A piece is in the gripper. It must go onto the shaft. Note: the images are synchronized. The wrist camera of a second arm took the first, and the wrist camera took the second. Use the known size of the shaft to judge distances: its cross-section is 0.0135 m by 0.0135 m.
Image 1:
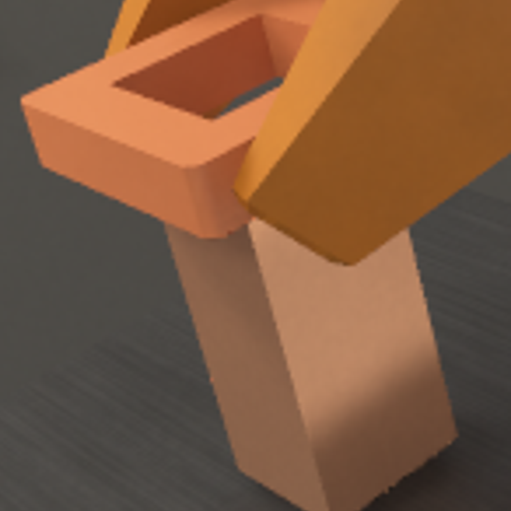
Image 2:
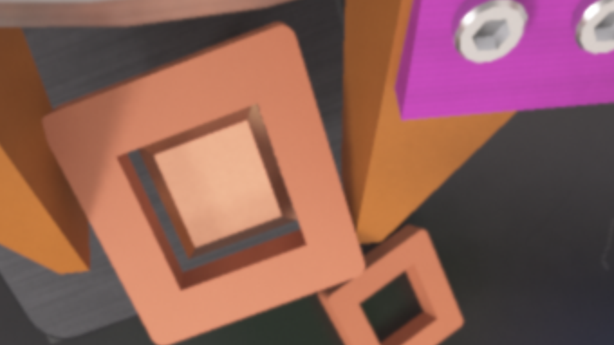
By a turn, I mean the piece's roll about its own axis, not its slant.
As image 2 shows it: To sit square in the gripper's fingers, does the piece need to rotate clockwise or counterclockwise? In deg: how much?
clockwise, 14°

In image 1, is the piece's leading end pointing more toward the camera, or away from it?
away

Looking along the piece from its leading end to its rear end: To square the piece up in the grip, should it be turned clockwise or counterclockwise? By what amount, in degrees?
counterclockwise, 14°

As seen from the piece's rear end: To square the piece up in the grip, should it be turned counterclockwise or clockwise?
clockwise

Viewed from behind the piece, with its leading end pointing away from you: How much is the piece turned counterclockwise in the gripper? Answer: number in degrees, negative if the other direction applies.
14
